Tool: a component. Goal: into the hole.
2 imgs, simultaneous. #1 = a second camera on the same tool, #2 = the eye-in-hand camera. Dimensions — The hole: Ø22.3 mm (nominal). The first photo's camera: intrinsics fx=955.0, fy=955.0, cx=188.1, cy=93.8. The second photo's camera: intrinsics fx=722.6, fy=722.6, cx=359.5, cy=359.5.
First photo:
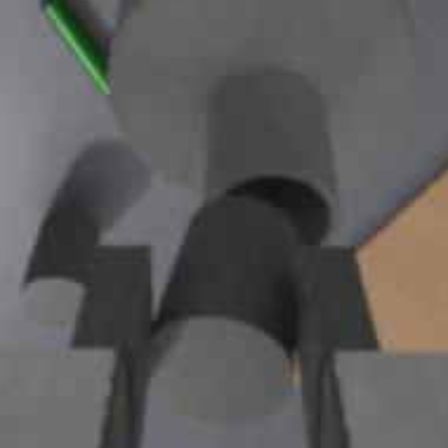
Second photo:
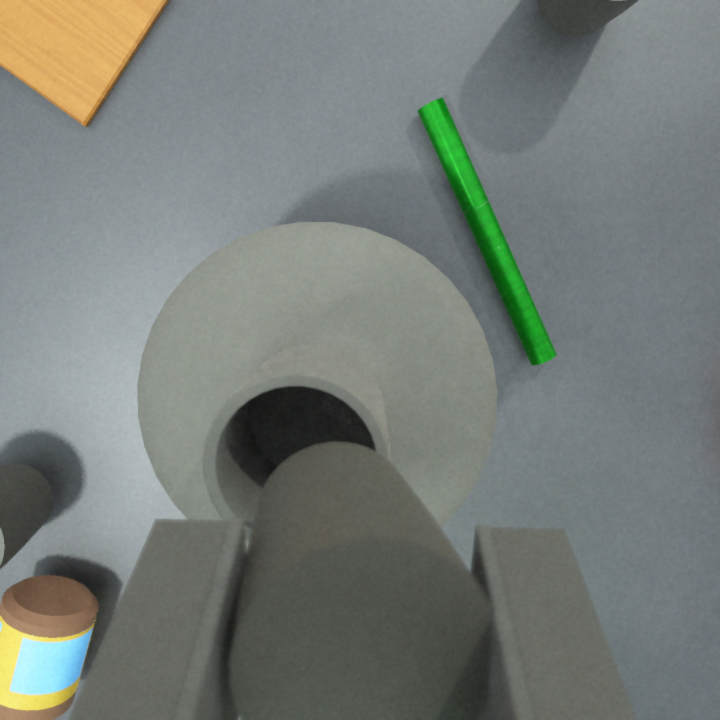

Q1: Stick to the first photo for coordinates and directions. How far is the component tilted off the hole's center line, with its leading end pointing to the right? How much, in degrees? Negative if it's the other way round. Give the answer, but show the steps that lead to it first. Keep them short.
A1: Leading end at (242, 238)
30 mm back along its center line: (218, 370)
If it were straight, that would be at (245, 380)
The difference has a component of 26.5 px to the left
At about 6.62 px/mm, that's 26.5 / 6.62 = 4.0 mm
Its tail end leans asin(4.0 / 30) = 8° that way, so its leading end points to the right
Final answer: +8
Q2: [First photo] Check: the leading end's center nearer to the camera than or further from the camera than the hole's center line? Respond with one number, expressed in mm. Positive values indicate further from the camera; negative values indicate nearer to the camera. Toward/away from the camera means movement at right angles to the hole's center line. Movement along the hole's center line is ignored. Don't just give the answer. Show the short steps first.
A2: The first photo: leading end at (242, 238), hole at (271, 220)
The second photo: leading end at (334, 516), hole at (296, 465)
Let g be the gap along the axis, d the offset away from the first photo's camera, and s the offset to the right in the first photo
s ≈ -5.5 mm
In the first photo it looks 2.9 mm out along the axis: 0.7 g + 0.72 d + 0.02 s = 2.9
In the second photo it looks 4.4 mm out along the axis: 0.3 g - 0.9 d + 0.33 s = 4.4
Solving: g = 8.5 mm, d = -4.1 mm
Final answer: -4.1
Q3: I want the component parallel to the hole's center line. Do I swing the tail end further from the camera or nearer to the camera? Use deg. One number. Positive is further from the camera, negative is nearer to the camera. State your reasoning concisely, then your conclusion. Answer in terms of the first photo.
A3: If it were straight, the component would be seen about 45° from end-on
It's seen about 42° from end-on
Its tail end leans 45 - 42 = 3° nearer to the camera, so its leading end points further from the camera
Final answer: +3
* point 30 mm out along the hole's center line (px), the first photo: (279, 351)
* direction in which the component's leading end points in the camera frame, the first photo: [0.17, -0.54, 0.83]
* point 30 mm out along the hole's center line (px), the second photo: (266, 556)
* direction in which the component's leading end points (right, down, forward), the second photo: [-0.13, -0.21, 0.97]
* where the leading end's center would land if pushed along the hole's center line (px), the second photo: (337, 493)
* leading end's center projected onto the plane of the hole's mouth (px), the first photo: (241, 205)
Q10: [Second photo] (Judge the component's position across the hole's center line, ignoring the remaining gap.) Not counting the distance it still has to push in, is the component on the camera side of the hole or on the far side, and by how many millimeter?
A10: On the far side, 2.7 mm.
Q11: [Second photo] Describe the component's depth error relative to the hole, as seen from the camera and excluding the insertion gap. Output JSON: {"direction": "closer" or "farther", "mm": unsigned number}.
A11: {"direction": "farther", "mm": 2.7}
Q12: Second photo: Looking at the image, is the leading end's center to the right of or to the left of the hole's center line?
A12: right
